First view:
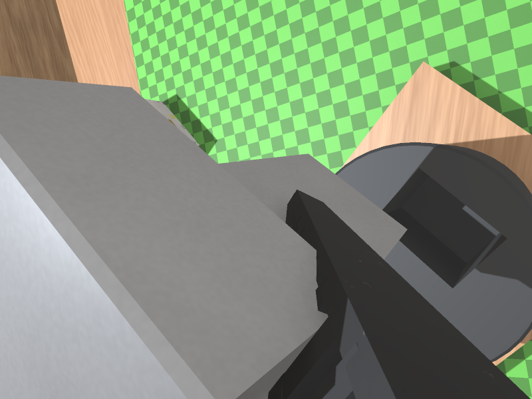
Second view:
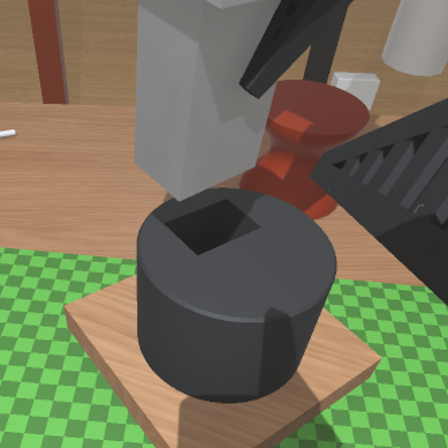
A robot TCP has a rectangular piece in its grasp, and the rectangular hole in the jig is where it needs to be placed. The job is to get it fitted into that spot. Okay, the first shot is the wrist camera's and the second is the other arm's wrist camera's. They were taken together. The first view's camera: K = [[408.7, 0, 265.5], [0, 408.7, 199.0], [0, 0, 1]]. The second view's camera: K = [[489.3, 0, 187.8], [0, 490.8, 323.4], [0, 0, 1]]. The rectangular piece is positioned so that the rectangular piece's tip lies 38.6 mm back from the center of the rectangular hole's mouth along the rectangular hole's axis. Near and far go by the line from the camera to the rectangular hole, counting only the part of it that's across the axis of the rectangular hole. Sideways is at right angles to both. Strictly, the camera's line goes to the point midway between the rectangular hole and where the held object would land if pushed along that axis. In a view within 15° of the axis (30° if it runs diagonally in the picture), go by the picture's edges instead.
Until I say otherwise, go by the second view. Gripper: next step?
Swing the rectangular piece's rear end 3° to the left and 3° away from the viewer, pivoting on its tip. Twist it 4° clockwise, as seen from its rear end. Move the rectangular piece 9 mm to the right and 20 mm away from the viewer. Then push it straight in.
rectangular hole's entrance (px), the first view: [435, 227]
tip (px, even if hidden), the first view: [334, 221]
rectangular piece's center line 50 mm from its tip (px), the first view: [219, 270]
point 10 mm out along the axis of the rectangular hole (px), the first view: [429, 232]
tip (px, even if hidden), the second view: [195, 167]
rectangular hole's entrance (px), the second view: [213, 225]
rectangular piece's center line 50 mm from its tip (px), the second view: [218, 6]
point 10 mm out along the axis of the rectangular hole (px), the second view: [215, 206]
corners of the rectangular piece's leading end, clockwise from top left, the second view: [138, 166], [209, 138], [249, 168], [179, 201]
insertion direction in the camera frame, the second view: [-0.07, 0.65, 0.76]
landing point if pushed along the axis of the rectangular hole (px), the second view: [187, 252]
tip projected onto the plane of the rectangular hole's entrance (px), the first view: [376, 206]
